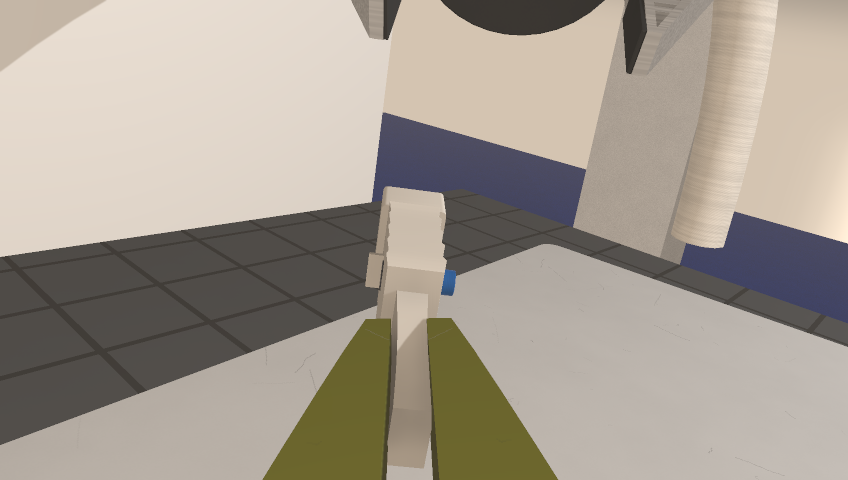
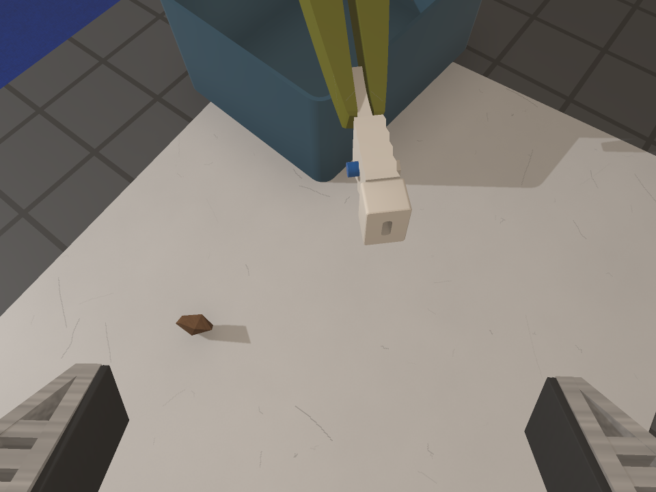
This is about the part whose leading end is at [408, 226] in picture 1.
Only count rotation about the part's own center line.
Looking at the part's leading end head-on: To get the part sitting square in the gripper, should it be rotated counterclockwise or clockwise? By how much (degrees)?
clockwise, 8°
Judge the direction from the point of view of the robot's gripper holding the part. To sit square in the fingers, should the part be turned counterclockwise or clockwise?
counterclockwise
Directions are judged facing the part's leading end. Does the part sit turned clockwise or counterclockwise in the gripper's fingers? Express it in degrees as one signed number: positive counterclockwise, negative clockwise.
8
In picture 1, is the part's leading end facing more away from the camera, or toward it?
away
